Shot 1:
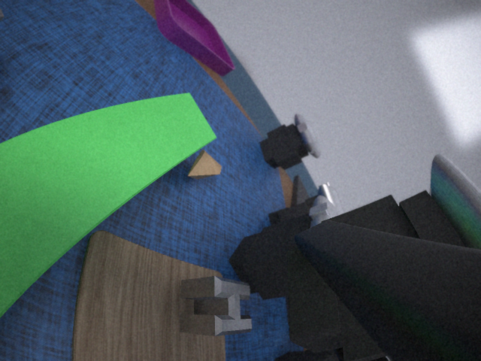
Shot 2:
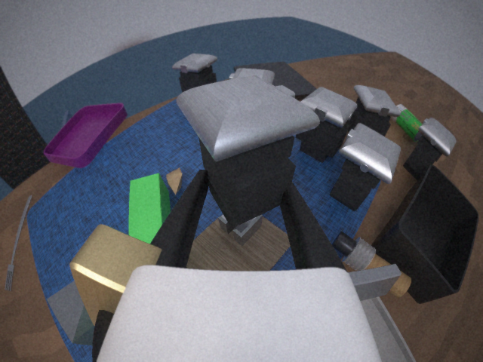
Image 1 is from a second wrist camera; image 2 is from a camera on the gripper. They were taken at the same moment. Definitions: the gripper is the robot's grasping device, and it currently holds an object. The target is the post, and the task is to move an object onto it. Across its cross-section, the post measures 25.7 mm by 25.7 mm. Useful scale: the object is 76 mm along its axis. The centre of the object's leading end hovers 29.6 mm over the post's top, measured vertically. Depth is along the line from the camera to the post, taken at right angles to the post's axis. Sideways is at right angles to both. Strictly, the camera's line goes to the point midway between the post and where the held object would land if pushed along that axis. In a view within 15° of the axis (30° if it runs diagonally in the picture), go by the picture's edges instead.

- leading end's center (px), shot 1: (302, 305)
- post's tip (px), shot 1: (237, 306)
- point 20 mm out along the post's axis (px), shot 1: (279, 302)
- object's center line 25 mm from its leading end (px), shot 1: (368, 288)
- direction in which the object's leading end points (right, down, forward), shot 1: [-0.87, 0.35, 0.35]
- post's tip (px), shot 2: (240, 215)
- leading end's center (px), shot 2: (241, 197)
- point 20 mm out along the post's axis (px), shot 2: (239, 202)
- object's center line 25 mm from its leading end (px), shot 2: (241, 171)
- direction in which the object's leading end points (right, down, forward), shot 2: [-0.01, 0.67, 0.74]
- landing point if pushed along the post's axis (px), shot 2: (242, 217)
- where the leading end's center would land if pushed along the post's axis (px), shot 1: (237, 313)
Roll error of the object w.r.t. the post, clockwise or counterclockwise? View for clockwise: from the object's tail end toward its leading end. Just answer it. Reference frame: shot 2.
clockwise
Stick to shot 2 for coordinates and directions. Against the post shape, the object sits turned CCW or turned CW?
CW
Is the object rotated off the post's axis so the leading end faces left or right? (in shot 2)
left
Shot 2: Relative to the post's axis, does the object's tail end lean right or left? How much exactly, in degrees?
2.4° right
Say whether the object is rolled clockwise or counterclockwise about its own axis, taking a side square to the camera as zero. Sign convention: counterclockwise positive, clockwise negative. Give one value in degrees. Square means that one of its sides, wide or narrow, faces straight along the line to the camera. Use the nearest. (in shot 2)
29.3
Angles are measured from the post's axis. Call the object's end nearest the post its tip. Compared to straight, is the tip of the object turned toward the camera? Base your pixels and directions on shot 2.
Yes
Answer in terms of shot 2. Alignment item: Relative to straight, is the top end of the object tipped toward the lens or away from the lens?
The top end is tipped 4.7° away from the lens.
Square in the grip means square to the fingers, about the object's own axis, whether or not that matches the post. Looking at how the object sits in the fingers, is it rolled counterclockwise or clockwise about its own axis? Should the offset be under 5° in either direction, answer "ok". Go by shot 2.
counterclockwise
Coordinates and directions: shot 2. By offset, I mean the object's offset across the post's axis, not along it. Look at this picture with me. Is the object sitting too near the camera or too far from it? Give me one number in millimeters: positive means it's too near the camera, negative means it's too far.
+2.1 mm
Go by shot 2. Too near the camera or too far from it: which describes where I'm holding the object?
Too near the camera.
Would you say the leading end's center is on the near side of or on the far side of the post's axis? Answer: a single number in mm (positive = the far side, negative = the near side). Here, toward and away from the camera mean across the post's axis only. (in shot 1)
-0.2
